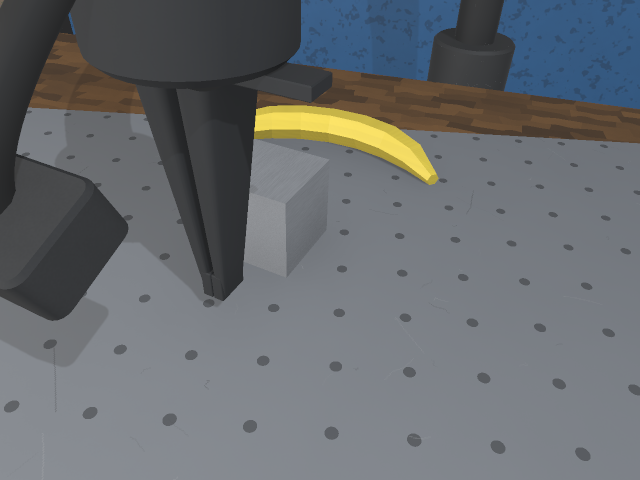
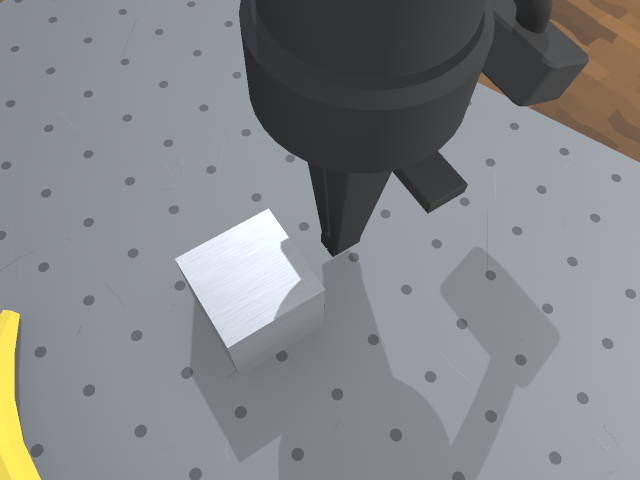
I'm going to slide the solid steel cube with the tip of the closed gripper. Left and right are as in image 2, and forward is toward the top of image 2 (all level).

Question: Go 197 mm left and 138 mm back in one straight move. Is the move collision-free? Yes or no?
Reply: No
